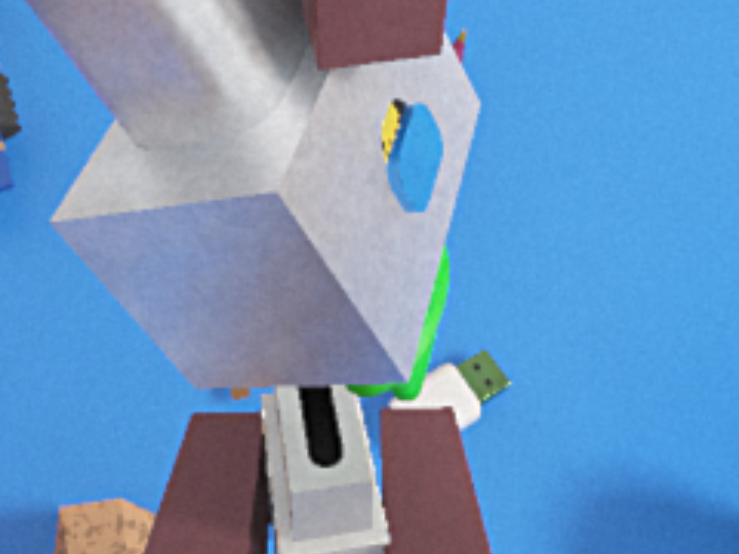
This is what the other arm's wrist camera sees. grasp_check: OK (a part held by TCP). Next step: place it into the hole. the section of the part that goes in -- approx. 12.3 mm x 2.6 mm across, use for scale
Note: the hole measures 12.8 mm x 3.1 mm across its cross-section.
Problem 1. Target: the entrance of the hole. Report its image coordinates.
(319,413)

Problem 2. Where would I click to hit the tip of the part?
(421,347)

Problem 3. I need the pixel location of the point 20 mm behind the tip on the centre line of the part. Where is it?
(328,204)

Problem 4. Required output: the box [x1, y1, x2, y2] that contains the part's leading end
[395, 297, 444, 401]

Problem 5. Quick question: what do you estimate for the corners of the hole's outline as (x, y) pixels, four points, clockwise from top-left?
(296,369), (325,365), (343,462), (312,467)

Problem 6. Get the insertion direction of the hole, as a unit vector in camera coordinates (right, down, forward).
[0.00, 0.86, 0.50]

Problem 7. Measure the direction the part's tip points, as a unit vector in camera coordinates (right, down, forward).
[0.42, 0.75, 0.52]

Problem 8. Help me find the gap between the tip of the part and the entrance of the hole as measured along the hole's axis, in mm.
11.6

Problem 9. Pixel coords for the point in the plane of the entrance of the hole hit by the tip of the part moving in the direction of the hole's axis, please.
(417,430)

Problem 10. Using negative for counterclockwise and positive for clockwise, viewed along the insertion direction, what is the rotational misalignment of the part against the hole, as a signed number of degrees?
+28°

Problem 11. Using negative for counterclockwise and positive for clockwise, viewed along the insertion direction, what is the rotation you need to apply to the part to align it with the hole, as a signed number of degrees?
-28°

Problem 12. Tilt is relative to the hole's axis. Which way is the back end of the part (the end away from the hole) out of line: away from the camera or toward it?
Toward it

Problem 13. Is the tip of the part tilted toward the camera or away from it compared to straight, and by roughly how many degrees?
Away from the camera, 5°

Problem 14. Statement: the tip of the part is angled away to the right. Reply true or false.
true

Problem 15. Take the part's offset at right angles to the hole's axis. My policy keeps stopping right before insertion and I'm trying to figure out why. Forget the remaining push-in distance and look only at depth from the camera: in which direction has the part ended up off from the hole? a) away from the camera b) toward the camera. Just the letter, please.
b

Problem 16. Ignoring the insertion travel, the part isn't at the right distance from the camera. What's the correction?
Move it farther from the camera.
